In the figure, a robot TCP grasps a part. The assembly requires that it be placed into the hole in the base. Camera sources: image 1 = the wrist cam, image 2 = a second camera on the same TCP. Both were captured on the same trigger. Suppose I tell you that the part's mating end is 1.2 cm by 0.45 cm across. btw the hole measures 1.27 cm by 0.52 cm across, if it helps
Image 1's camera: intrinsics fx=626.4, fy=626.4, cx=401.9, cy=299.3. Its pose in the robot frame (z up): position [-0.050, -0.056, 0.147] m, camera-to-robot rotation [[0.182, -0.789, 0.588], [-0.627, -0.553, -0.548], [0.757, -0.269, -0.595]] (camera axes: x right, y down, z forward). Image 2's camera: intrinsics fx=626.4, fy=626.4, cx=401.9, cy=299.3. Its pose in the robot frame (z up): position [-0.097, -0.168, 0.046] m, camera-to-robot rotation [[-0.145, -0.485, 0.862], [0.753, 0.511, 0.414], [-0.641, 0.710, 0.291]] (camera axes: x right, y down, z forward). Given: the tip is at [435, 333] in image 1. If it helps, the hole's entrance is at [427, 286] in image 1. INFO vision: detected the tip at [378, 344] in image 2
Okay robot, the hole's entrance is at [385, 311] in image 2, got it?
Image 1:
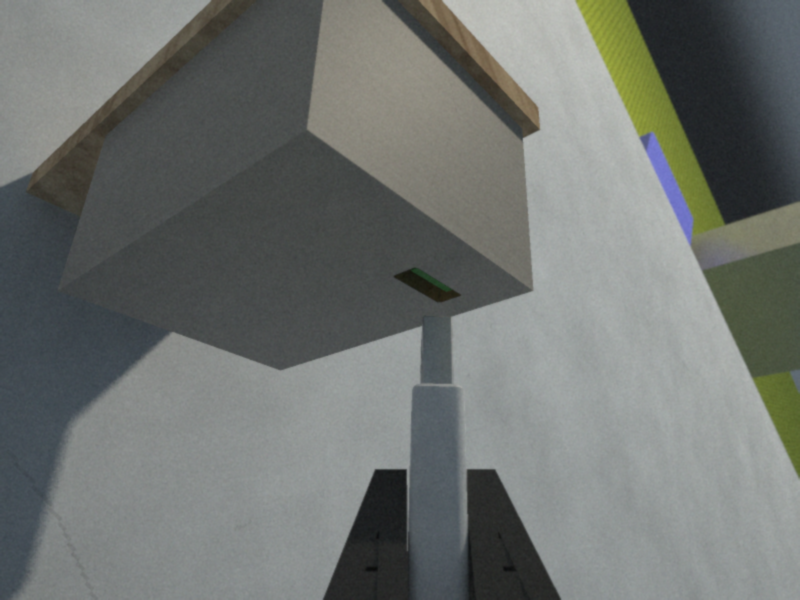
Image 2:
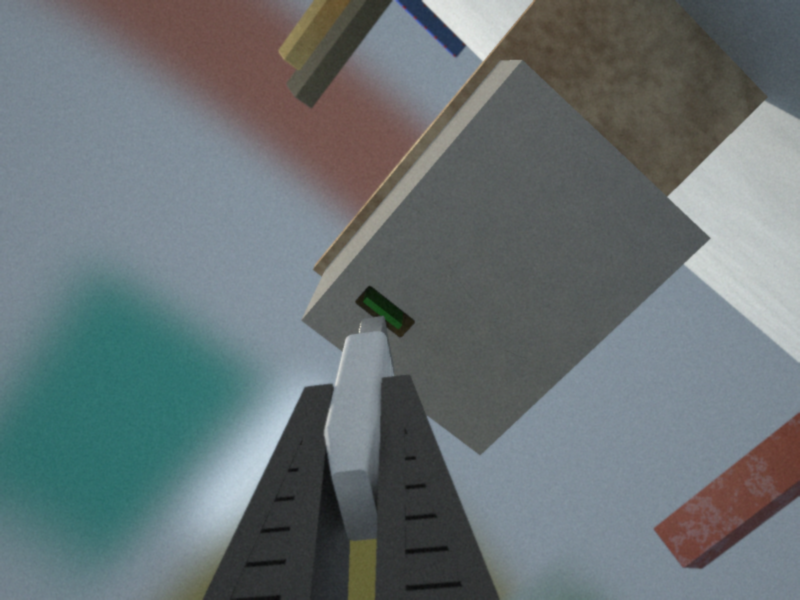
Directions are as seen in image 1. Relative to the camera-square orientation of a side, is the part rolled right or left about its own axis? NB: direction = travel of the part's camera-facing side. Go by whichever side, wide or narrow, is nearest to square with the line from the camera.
right

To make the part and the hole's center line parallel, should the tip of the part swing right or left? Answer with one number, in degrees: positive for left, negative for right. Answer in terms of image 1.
0

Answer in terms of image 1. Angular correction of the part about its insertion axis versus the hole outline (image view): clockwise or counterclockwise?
counterclockwise

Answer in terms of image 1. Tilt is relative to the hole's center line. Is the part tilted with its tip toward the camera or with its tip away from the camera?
It's tilted 3° with its tip away from the camera.

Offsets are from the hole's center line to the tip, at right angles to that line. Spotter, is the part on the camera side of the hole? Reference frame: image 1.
Yes

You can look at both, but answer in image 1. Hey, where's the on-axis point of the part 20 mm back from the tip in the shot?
[435, 459]

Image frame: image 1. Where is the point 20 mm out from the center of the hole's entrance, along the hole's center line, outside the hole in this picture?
[426, 400]

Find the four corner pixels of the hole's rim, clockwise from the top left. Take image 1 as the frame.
[391, 276], [415, 266], [462, 295], [438, 303]

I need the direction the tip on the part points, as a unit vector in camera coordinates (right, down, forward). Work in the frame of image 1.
[0.03, -0.87, 0.50]

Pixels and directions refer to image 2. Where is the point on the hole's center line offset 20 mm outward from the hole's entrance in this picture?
[378, 353]

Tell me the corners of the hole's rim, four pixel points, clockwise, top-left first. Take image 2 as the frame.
[369, 284], [416, 321], [400, 338], [353, 302]

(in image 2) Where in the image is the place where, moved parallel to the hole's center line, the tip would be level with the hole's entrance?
[381, 324]

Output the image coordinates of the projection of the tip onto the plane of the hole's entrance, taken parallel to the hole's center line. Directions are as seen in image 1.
[436, 278]
